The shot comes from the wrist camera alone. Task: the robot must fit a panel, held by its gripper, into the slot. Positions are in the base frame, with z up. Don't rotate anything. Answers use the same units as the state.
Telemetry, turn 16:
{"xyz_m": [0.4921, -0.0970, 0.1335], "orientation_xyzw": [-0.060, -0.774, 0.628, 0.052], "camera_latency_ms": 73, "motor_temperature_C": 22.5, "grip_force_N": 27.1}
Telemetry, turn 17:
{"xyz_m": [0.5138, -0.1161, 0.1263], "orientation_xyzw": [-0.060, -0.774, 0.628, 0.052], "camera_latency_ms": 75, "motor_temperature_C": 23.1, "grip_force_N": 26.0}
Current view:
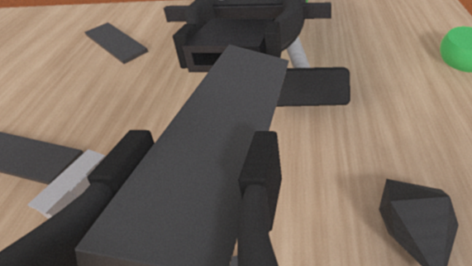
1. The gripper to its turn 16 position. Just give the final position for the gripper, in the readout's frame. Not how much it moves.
[0.4921, -0.0970, 0.1335]

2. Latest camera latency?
75 ms
